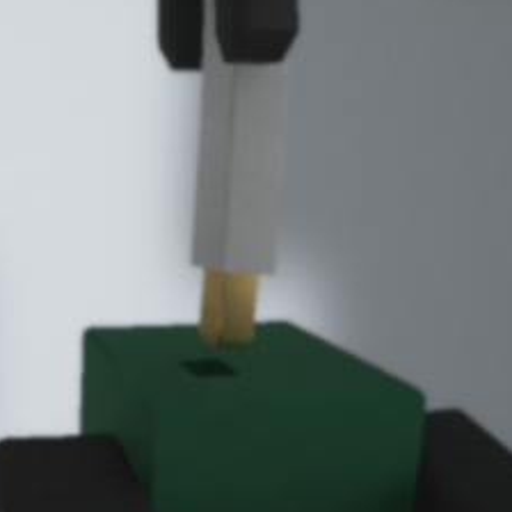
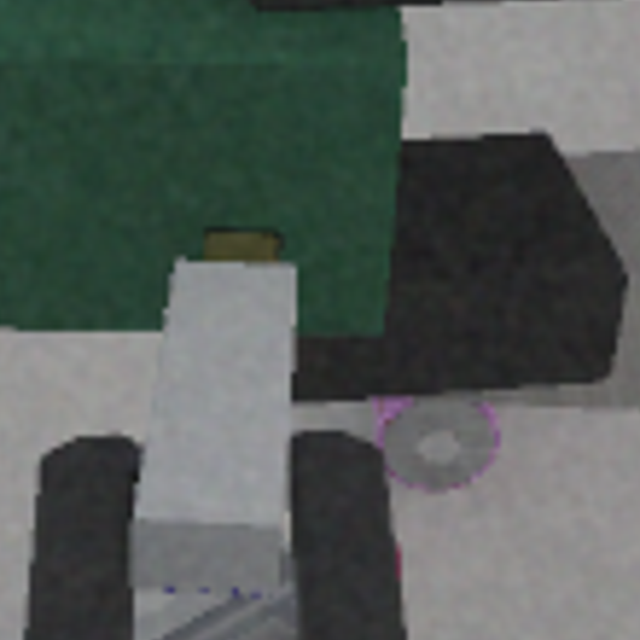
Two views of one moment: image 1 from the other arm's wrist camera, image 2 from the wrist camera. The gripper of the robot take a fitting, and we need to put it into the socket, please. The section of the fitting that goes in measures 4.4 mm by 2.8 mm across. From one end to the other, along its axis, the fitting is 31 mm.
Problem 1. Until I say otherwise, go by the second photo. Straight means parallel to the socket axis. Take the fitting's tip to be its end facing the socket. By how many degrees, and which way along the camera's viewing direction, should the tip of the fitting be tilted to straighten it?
4.9° toward the camera
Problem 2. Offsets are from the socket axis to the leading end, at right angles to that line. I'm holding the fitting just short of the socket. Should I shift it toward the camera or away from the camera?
I should shift it away from the camera.
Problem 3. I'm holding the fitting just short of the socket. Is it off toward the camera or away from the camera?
It's off toward the camera.
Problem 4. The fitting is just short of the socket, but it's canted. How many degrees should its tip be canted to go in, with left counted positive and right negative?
+4.1°
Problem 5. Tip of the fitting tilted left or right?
Right
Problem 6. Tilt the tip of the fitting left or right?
Left
